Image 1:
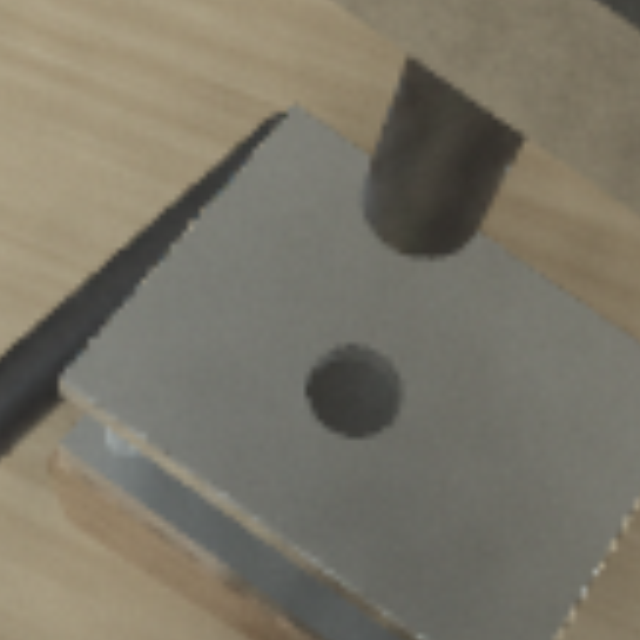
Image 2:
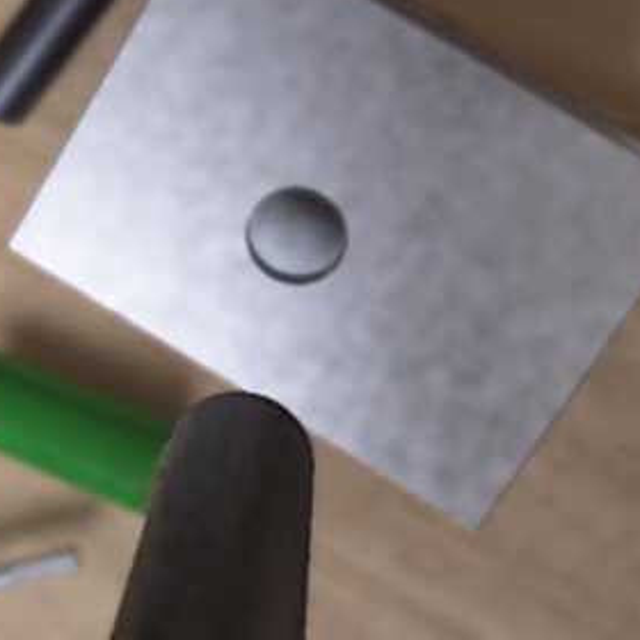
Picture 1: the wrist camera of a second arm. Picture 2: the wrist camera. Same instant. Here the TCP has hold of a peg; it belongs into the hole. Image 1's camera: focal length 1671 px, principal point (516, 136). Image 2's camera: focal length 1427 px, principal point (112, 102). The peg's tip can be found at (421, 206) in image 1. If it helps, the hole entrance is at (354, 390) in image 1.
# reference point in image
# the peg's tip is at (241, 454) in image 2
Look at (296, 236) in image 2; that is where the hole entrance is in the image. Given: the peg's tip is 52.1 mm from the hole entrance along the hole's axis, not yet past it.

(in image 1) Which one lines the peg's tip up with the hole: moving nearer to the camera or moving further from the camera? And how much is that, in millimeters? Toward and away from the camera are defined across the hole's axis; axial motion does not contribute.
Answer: 3.2 mm further
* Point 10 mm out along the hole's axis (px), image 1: (368, 358)
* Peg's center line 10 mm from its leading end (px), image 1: (444, 151)
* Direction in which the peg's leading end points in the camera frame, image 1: [-0.23, 0.46, 0.85]
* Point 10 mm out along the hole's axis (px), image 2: (292, 261)
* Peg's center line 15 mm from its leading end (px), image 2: (224, 553)
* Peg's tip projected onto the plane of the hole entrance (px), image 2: (279, 261)
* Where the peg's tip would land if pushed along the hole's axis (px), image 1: (337, 413)
